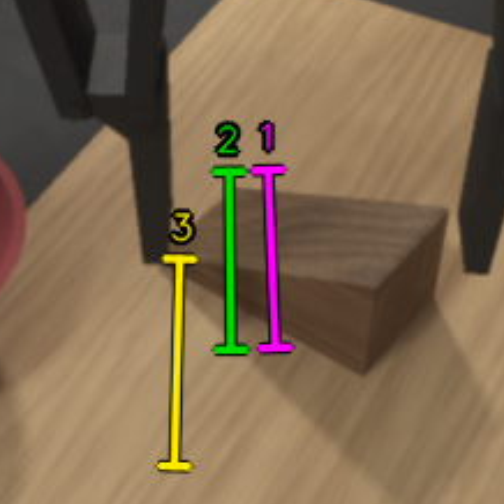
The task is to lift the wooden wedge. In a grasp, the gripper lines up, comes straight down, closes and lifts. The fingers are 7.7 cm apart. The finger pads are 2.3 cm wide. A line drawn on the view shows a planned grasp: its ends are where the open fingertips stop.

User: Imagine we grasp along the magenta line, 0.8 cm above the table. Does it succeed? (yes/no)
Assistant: no
